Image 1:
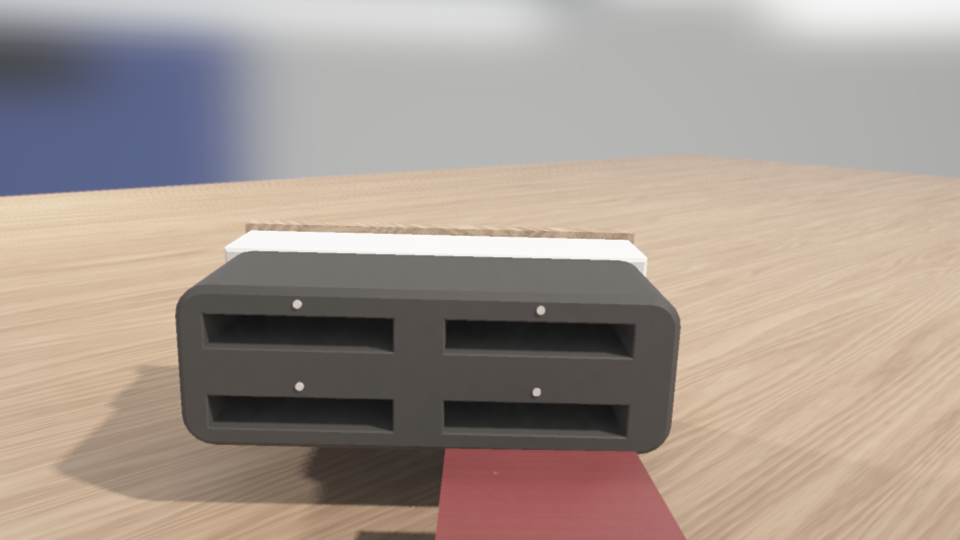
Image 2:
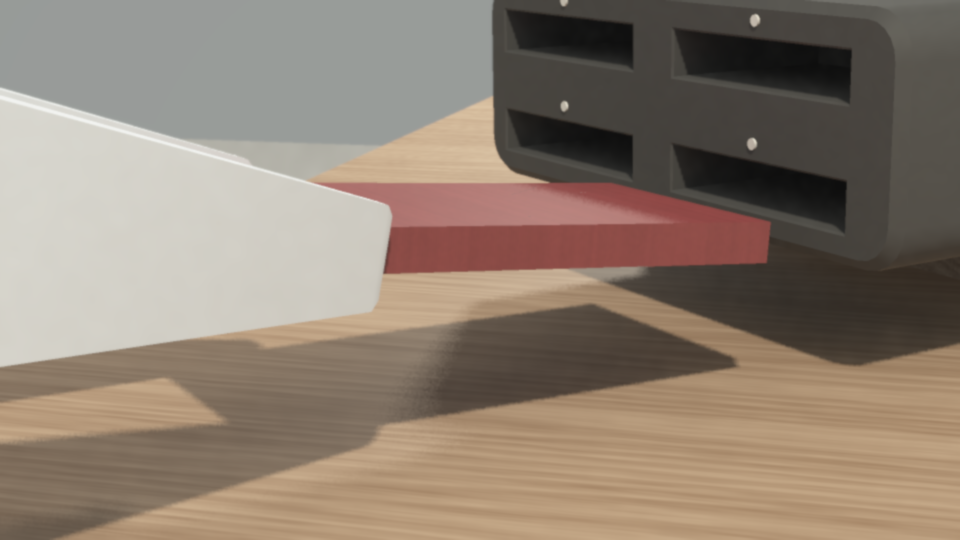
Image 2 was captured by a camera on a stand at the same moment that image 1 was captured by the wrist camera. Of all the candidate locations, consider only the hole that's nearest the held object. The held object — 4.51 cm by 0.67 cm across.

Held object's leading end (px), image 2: (685, 220)
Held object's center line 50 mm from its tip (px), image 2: (431, 223)
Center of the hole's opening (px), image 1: (535, 419)
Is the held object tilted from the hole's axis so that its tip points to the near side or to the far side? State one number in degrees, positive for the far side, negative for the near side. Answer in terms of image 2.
0.9
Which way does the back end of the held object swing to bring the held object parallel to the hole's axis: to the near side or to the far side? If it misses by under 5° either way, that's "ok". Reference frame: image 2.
ok
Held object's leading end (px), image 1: (540, 463)
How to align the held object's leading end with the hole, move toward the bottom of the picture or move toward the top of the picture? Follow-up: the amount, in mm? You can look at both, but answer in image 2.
Up, 4 mm
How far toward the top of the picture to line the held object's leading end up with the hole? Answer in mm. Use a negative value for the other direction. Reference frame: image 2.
4
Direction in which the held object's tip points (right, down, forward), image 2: [0.86, -0.03, 0.50]
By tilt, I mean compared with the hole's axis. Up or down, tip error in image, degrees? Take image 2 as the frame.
Down 6.1°
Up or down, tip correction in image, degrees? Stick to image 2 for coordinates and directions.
Up 6.1°
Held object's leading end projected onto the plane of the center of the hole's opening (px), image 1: (534, 435)
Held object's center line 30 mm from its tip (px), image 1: (553, 521)
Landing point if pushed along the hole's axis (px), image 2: (751, 210)
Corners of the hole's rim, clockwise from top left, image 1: (443, 401), (628, 405), (625, 437), (442, 433)
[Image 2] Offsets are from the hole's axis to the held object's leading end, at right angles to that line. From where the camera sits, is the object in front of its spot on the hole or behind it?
behind
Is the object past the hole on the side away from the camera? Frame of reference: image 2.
Yes
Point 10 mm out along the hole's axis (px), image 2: (707, 192)
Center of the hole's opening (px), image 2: (751, 186)
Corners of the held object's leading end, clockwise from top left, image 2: (612, 183), (771, 221), (767, 262), (609, 219)
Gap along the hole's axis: 15 mm
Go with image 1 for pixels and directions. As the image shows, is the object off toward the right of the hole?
No
